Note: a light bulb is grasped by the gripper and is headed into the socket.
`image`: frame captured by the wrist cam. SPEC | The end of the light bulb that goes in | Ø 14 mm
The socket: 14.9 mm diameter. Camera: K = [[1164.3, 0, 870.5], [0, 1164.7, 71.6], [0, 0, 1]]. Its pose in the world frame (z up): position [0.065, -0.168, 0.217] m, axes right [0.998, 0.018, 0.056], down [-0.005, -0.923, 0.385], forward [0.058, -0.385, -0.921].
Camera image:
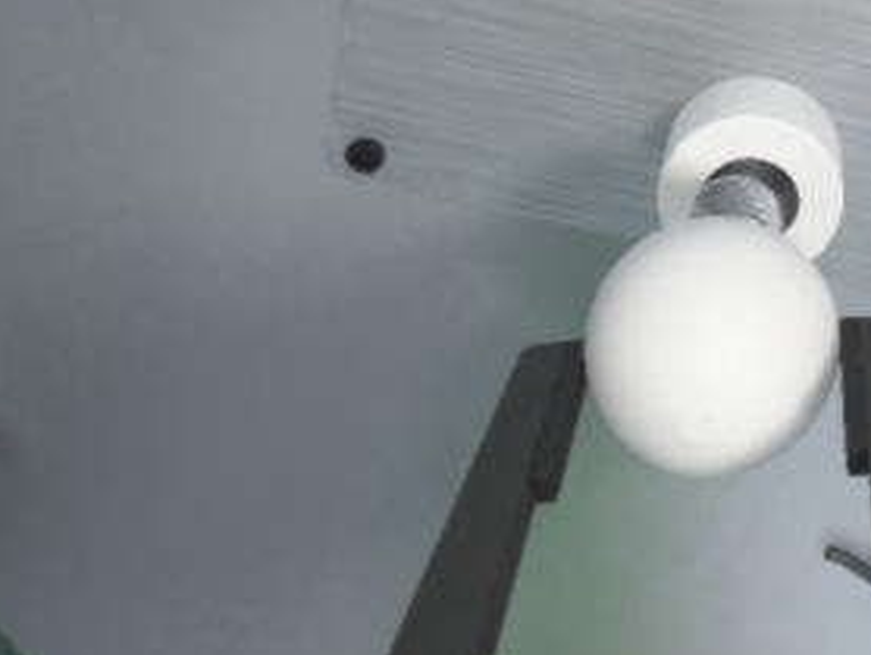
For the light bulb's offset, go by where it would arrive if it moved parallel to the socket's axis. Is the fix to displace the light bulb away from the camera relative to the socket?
No
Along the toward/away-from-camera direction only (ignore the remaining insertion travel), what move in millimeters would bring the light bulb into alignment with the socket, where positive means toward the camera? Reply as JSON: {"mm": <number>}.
{"mm": 0.8}
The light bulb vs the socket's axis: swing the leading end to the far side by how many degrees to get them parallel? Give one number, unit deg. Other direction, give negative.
0
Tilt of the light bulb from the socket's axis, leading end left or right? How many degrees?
right, 2°
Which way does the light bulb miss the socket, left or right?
left
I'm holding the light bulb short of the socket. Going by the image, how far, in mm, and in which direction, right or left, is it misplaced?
1.6 mm, left
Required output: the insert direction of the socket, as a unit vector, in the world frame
[0.00, 0.00, -1.00]
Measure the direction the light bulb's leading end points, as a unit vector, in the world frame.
[0.04, -0.01, -1.00]
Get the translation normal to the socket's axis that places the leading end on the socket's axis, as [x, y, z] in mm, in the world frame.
[1.7, 0.6, 0.0]
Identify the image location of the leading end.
[737, 215]
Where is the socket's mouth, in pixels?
[750, 201]
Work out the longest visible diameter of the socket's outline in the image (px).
100 px
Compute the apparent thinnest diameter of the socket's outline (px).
87 px
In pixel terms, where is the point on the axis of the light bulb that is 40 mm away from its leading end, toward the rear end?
[706, 384]
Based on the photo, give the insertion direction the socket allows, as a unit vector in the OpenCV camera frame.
[-0.06, -0.39, 0.92]
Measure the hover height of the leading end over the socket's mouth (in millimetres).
2.8 mm
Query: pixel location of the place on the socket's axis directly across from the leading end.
[749, 211]
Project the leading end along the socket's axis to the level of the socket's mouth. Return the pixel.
[738, 205]
